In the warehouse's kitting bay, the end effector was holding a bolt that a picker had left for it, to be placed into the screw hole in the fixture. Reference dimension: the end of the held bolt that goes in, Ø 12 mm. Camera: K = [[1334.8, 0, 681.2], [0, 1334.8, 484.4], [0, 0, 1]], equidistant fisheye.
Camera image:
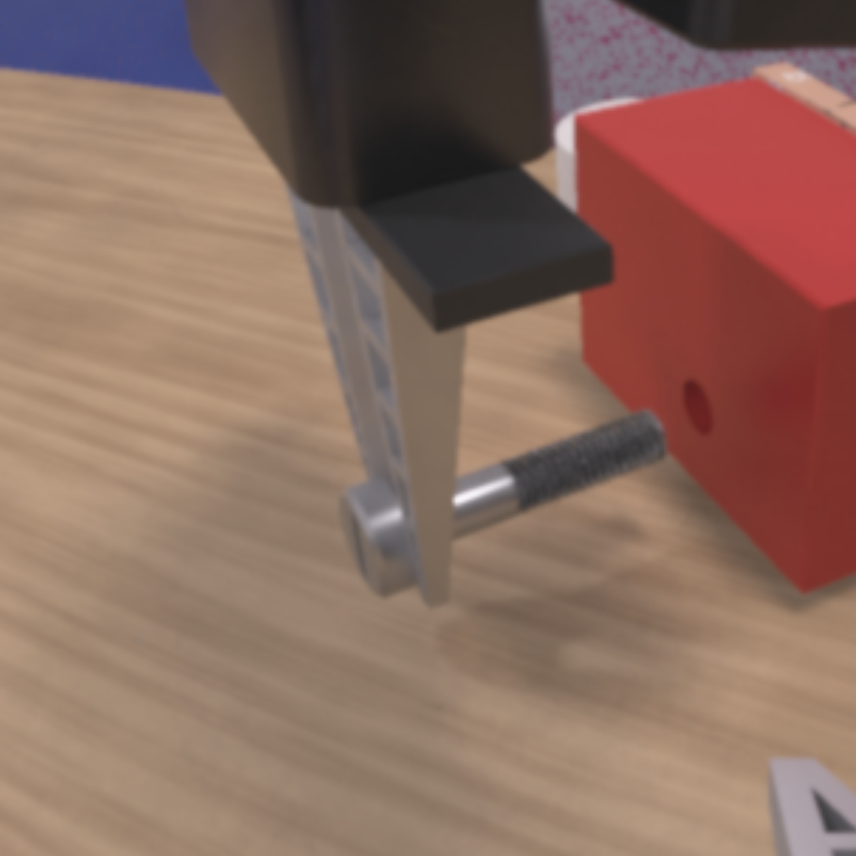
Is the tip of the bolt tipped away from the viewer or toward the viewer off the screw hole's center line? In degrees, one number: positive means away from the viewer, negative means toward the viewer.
+2
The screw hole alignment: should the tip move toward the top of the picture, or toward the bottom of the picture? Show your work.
Tip at (654,434), screw hole at (697,407)
Gap along the axis ≈ 13.1 mm
Pushed straight in, it lands at (707,417)
Its miss has a component of 12.0 px toward the bottom of the picture
Scale that way ≈ 4.63 px/mm
Offset = 12.0 / 4.63 = 2.6 mm
So: up
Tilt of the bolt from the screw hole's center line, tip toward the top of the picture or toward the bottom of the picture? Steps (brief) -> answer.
Tip at (654,434)
50 mm back along its center line: (439,515)
If it were straight, that would be at (434,508)
The difference has a component of 7.8 px toward the bottom of the picture
At about 5.06 px/mm, that's 7.8 / 5.06 = 1.5 mm
Its rear end leans asin(1.5 / 50) = 2° that way, so its tip points toward the top of the picture
So: up
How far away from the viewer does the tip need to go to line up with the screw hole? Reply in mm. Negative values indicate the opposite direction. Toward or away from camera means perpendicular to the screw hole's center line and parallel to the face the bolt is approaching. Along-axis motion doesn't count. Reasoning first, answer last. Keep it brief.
Tip at (654,434), screw hole at (697,407)
Gap along the axis ≈ 13.1 mm
Pushed straight in, it lands at (707,417)
Its miss has a component of 5.9 px toward the viewer
Scale that way ≈ 1.97 px/mm
Offset = 5.9 / 1.97 = 3.0 mm
So: +3.0
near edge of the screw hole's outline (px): (709,403)
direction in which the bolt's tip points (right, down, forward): [0.84, -0.33, 0.43]
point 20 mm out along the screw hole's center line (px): (616,434)
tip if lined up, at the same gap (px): (645,424)
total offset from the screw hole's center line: 3.9 mm
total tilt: 3°
